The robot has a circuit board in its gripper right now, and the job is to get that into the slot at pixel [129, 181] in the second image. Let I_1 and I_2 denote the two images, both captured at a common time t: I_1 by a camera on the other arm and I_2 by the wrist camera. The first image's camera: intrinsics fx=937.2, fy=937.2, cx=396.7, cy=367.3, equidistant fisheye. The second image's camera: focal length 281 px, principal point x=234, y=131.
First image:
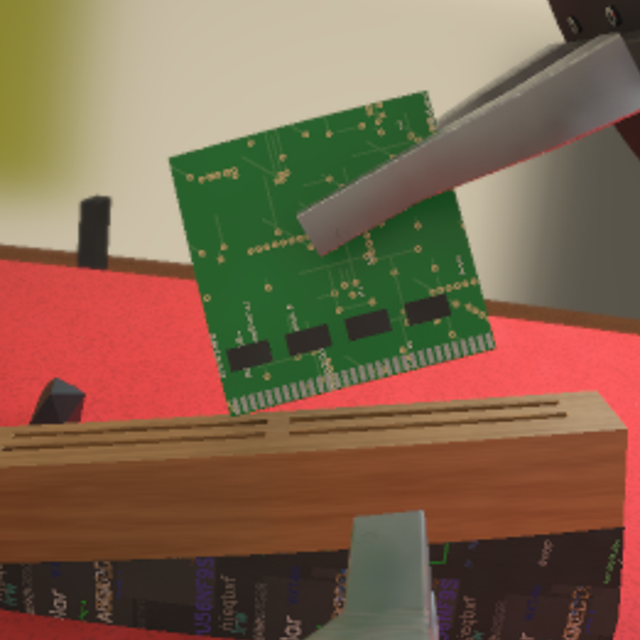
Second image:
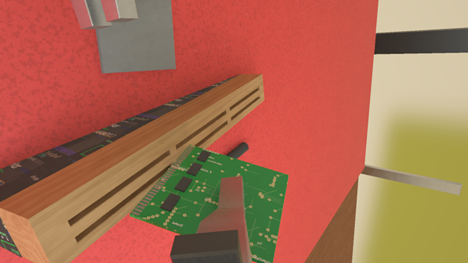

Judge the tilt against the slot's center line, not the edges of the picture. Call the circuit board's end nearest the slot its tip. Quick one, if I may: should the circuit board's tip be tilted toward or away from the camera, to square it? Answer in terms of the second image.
Away

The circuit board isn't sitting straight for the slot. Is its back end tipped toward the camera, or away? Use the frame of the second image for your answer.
Away

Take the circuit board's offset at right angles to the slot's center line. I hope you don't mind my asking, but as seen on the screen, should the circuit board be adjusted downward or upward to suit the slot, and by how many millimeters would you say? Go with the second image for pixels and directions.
Downward, 7.1 mm

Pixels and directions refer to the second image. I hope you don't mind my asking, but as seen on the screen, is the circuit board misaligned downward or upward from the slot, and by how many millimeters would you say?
Upward, 7.1 mm

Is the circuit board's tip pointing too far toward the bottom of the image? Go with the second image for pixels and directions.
No

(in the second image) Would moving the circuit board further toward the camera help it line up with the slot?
Yes
